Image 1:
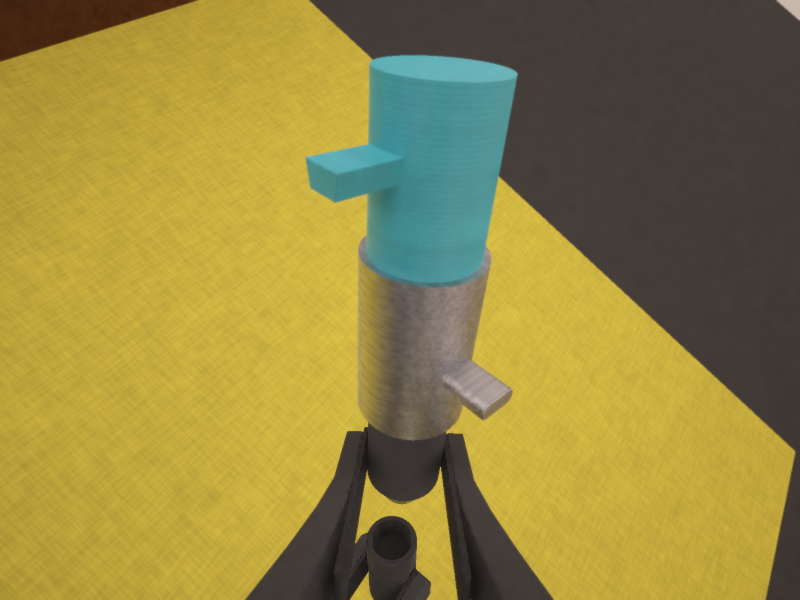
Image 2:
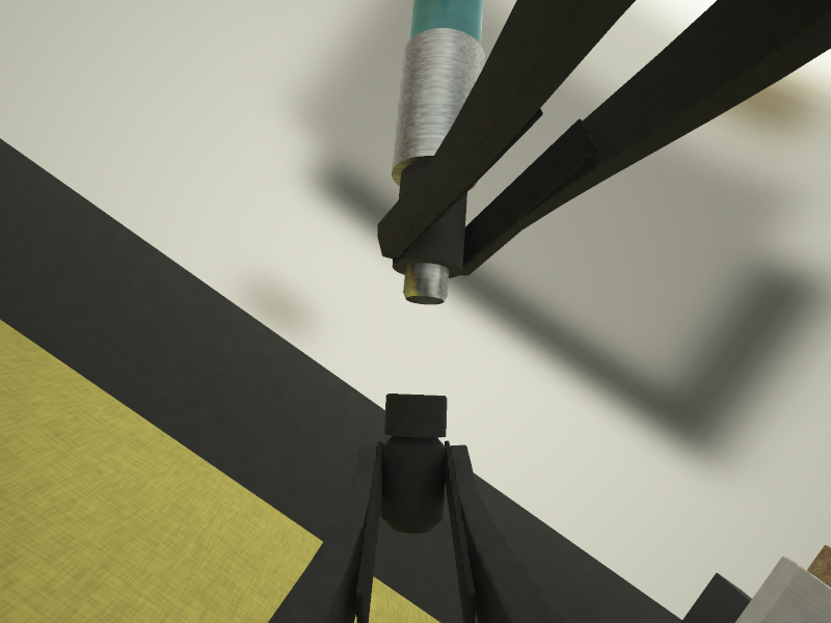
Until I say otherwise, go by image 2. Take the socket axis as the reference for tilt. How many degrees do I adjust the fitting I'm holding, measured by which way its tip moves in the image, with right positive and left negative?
2°
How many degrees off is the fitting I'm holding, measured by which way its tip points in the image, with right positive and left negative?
-2°
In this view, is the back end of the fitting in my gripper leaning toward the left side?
No
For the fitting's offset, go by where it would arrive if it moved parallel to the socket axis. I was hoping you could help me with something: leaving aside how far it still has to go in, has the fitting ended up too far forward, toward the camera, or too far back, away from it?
back
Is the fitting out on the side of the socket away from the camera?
Yes
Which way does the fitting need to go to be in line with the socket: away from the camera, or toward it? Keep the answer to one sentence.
It needs to go toward the camera.
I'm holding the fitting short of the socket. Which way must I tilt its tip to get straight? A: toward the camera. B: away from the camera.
B
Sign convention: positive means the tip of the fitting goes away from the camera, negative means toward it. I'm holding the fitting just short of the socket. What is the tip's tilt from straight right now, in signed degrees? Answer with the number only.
-2
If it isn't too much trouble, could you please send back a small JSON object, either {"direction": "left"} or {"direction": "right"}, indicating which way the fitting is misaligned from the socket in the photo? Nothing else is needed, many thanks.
{"direction": "right"}
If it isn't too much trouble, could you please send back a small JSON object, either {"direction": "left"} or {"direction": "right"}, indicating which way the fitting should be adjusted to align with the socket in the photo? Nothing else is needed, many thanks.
{"direction": "left"}
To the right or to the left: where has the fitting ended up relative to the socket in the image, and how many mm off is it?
To the right, 0.9 mm
